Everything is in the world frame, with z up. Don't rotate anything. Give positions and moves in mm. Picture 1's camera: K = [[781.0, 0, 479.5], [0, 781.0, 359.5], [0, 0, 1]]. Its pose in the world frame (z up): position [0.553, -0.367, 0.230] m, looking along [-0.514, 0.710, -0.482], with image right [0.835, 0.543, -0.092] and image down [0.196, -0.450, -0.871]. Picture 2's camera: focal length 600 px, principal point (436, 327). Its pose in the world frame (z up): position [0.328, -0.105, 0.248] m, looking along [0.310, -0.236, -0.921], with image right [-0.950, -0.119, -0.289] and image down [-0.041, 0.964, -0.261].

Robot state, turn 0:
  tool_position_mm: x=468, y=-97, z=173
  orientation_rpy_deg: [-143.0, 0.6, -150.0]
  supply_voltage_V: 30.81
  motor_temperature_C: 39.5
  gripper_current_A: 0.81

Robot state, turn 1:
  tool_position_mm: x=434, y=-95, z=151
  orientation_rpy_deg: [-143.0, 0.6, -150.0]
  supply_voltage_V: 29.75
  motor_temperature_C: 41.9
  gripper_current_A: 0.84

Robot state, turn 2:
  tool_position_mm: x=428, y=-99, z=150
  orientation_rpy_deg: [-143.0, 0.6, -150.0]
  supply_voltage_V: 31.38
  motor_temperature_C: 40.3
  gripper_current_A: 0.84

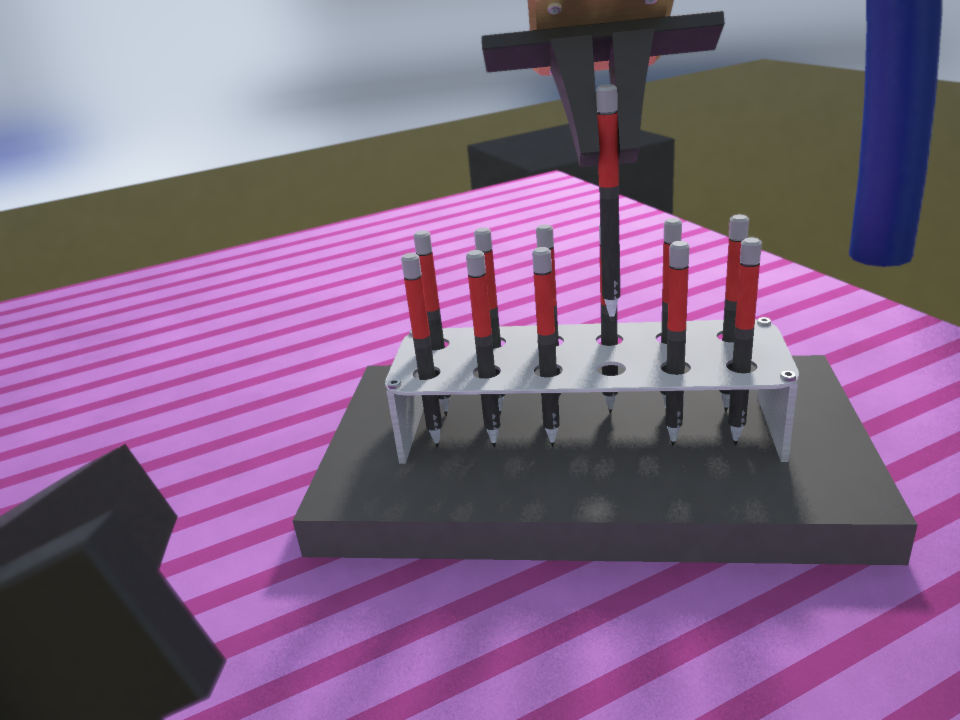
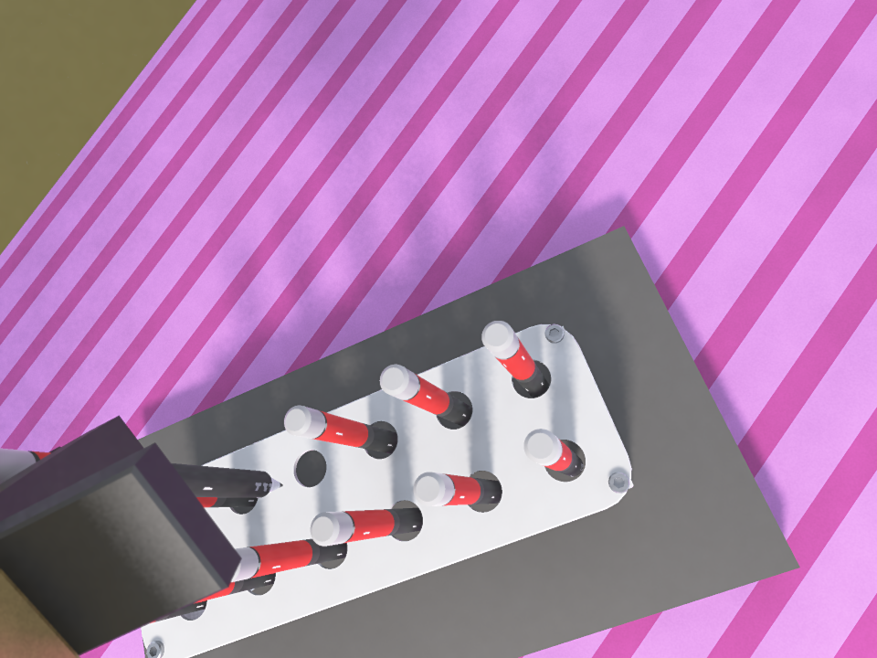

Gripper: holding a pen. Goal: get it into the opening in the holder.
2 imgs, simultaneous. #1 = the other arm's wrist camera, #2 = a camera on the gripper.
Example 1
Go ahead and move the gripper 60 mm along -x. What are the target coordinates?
x=368, y=-99, z=150
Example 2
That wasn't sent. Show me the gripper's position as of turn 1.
x=434, y=-95, z=151
